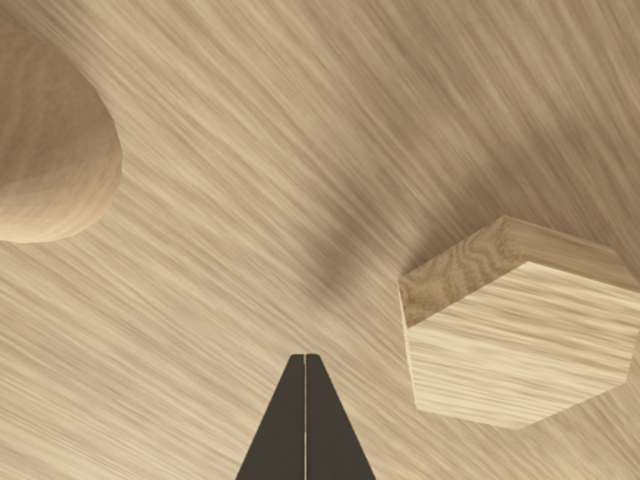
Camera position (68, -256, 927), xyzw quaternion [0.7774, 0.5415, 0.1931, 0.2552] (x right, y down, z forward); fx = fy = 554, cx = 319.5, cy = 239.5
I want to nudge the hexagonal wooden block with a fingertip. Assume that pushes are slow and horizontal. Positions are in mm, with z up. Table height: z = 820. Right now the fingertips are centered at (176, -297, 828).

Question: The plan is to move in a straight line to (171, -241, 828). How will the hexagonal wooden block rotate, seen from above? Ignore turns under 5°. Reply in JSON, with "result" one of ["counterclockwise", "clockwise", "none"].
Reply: {"result": "clockwise"}

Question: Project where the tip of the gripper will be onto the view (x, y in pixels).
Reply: (513, 291)

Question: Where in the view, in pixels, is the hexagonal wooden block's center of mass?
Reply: (511, 331)

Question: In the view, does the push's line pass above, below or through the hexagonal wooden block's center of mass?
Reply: Above it

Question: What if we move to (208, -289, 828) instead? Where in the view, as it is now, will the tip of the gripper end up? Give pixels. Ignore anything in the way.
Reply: (369, 418)

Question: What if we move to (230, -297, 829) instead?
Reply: (364, 464)

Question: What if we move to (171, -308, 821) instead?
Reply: (261, 335)

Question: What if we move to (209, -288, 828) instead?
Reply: (371, 421)
